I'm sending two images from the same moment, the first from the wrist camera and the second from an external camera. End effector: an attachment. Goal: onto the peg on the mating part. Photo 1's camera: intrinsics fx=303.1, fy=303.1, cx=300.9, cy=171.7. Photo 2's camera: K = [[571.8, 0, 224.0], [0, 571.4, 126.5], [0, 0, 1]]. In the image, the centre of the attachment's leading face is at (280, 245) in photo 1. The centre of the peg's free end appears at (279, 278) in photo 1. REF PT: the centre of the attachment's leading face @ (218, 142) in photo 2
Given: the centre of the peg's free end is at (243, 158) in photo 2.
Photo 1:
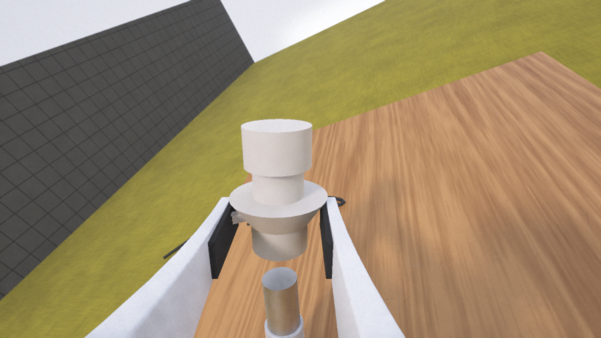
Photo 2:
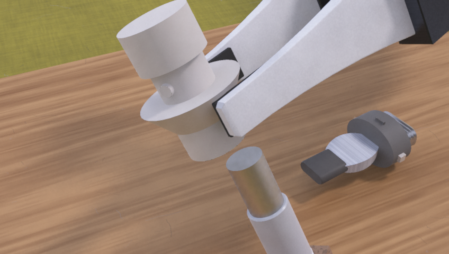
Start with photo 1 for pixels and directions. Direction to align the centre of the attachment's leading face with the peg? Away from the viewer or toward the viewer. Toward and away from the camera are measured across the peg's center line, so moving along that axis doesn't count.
toward
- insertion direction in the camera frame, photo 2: [0.40, 0.80, 0.45]
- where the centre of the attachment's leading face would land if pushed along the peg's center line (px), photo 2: (230, 167)
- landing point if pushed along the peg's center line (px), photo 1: (282, 268)
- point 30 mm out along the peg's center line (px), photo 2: (213, 96)
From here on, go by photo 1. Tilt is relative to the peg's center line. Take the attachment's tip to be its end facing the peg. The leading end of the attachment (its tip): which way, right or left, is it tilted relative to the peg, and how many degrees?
Left, 3°
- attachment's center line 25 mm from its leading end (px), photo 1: (278, 194)
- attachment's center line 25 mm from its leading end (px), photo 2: (189, 88)
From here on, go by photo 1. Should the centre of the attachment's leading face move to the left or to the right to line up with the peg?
left
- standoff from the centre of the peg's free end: 12.7 mm
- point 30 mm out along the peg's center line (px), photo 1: (273, 218)
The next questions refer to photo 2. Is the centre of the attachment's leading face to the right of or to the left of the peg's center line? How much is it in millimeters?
6.3 mm left
